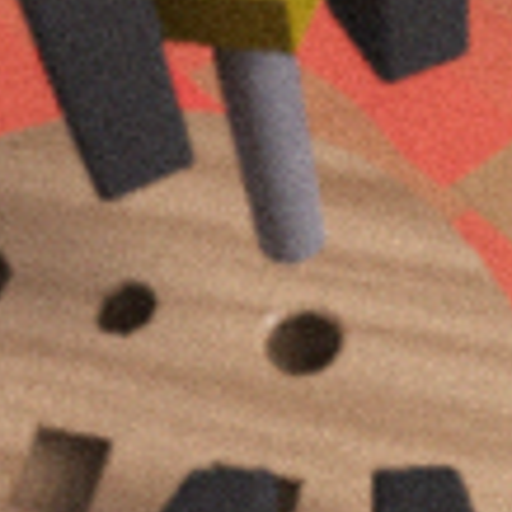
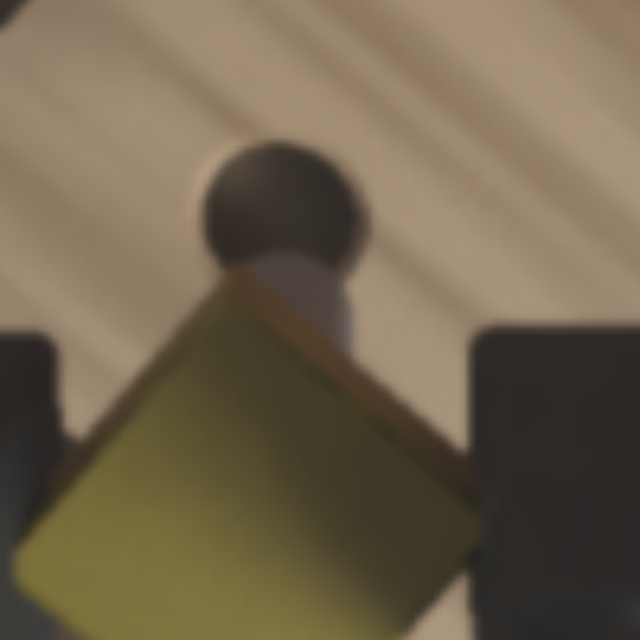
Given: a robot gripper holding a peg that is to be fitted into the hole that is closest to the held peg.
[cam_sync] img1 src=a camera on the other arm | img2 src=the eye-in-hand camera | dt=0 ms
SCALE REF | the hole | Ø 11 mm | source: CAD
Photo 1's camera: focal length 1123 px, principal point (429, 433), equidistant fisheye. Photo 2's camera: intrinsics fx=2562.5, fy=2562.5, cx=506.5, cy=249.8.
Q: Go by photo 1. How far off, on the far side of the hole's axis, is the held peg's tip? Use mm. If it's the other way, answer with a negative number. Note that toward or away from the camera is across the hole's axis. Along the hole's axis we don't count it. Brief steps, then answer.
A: Tip at (291, 236), hole at (301, 338)
Gap along the axis ≈ 25.2 mm
Pushed straight in, it lands at (314, 345)
Its miss has a component of 8.8 px towards the camera
Scale that way ≈ 5.93 px/mm
Offset = 8.8 / 5.93 = 1.5 mm
Final answer: -1.5
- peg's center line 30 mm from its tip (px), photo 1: (255, 59)
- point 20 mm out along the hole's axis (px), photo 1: (281, 255)
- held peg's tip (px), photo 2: (284, 321)
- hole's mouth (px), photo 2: (278, 221)
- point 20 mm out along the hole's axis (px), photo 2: (267, 275)
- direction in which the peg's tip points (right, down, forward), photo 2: [-0.05, -0.18, 0.98]
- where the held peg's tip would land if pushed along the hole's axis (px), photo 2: (296, 247)
